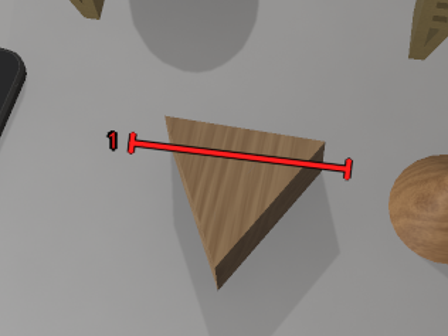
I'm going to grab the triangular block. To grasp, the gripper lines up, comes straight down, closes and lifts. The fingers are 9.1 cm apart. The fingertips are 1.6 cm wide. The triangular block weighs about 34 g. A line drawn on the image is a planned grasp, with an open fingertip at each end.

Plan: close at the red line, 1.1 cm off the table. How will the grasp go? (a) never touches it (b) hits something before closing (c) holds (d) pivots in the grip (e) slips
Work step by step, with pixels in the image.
Open fingertips: (131, 142) and (348, 169)
Way in: clear.
The fingers overlap it by 1.7 cm from their tips.
Width at the pads: 6.5 cm
Once gripped, the pads press on it head-on.
Weight: about 34 g
Center of mass: (235, 187), 1.7 cm horizontally from the middle of where it's gripped
The pads can hold that.
Answer: c
